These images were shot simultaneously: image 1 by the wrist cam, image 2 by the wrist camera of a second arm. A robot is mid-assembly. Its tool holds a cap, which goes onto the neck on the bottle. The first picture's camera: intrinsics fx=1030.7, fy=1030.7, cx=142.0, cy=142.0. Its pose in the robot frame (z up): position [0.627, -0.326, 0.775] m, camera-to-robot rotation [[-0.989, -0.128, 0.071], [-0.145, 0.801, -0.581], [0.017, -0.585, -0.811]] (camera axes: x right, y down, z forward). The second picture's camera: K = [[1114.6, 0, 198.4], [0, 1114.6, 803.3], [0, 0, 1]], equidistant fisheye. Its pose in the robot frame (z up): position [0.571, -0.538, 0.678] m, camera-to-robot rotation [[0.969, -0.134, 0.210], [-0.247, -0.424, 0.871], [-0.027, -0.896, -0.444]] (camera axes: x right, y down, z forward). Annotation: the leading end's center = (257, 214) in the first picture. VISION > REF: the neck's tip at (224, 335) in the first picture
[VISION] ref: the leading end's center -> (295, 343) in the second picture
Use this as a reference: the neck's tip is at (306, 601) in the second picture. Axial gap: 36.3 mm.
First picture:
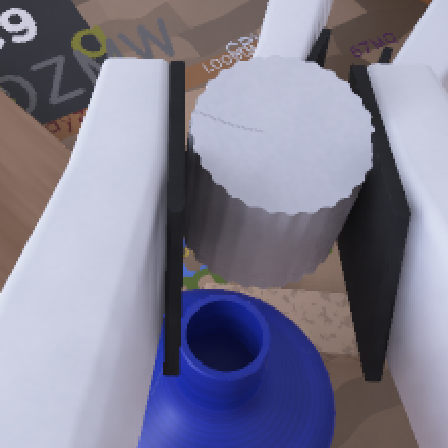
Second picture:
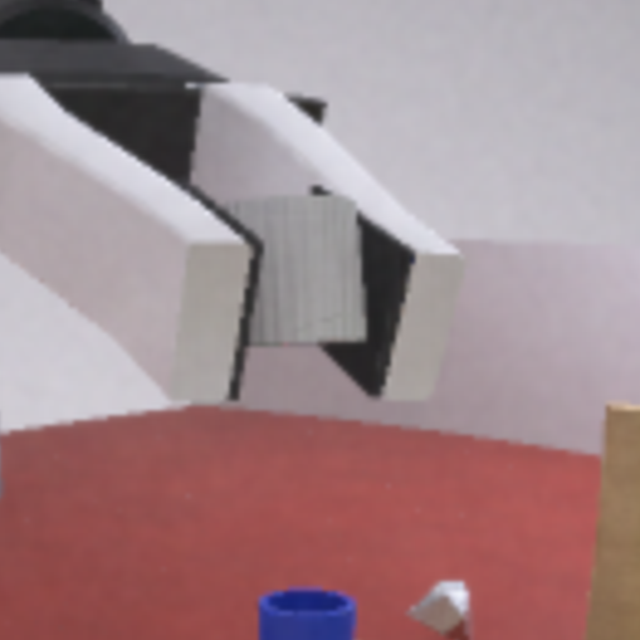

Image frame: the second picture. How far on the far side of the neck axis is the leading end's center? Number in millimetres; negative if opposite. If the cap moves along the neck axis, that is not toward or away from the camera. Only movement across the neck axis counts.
+0.9

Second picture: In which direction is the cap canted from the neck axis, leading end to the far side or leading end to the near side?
near side

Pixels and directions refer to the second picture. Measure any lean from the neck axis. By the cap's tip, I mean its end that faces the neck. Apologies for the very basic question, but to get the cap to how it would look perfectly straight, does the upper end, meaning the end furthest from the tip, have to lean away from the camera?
No

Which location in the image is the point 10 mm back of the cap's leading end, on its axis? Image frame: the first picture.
(269, 173)

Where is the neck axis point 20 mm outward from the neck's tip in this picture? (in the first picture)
(237, 269)

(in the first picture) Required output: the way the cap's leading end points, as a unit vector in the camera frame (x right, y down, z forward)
[-0.05, 0.51, 0.86]

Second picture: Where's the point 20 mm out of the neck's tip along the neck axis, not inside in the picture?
(307, 462)

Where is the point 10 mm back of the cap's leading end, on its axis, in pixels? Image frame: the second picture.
(289, 271)

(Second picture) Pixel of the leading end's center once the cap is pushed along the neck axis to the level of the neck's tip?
(296, 599)

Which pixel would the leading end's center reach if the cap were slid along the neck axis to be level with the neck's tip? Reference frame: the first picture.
(230, 344)

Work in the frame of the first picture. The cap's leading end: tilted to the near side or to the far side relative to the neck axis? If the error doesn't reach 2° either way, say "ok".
far side

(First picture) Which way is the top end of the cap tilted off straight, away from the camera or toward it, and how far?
Toward the camera, 5 degrees

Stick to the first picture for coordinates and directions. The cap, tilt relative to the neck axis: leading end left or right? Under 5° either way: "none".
none

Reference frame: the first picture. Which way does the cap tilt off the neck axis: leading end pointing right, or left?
left
